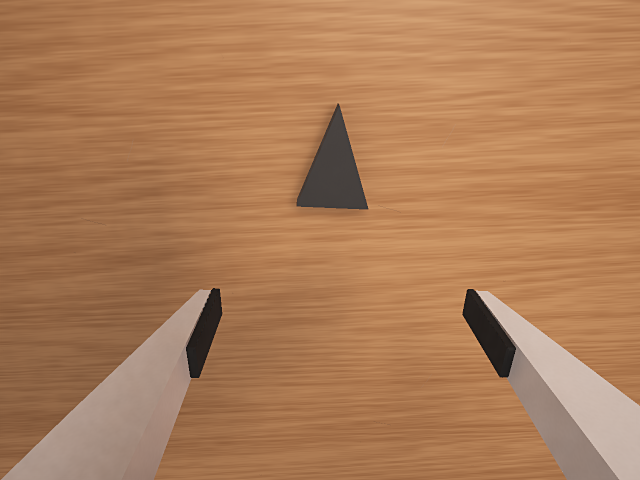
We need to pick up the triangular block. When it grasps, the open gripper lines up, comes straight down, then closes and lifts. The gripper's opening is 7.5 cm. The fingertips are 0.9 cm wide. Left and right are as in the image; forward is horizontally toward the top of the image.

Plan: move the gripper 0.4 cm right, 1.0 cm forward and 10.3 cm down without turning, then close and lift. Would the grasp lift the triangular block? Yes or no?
No
